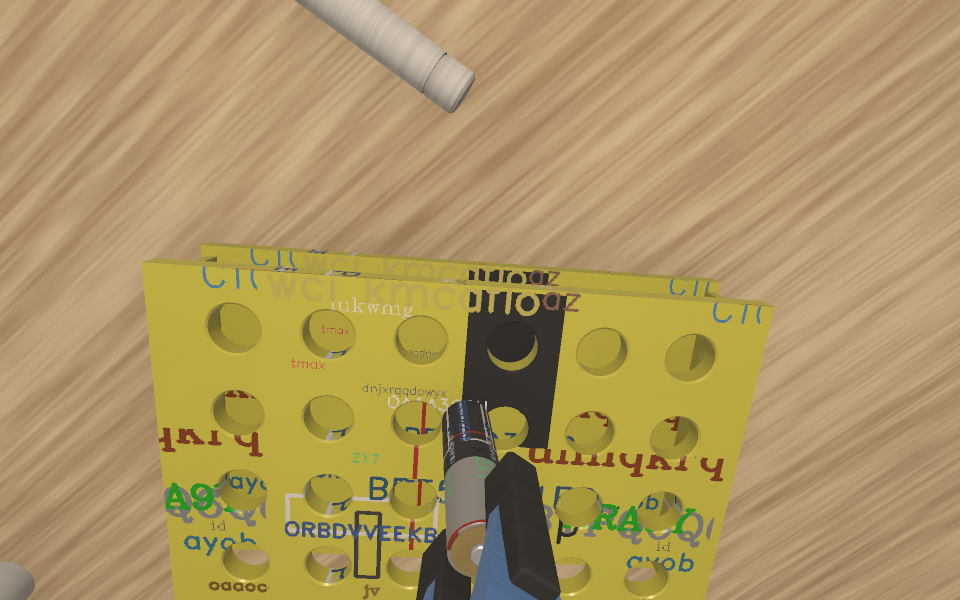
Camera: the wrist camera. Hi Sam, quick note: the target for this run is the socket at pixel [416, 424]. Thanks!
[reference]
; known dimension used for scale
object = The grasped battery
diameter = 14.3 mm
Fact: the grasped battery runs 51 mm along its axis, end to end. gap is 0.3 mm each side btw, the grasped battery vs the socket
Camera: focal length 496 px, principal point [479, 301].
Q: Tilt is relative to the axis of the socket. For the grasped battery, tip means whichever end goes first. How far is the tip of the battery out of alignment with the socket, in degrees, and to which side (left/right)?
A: 4 degrees, left

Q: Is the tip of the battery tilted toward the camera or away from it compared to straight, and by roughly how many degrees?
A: Toward the camera, 2°

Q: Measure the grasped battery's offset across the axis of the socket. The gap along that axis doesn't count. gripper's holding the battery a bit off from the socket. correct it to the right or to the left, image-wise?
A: to the left

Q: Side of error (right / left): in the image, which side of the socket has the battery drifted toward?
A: Right

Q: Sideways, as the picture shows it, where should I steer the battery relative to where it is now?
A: Further left

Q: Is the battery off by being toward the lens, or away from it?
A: Toward the lens, 4 mm.

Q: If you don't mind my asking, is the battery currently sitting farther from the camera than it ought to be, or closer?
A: closer

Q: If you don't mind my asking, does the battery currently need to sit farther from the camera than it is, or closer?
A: farther
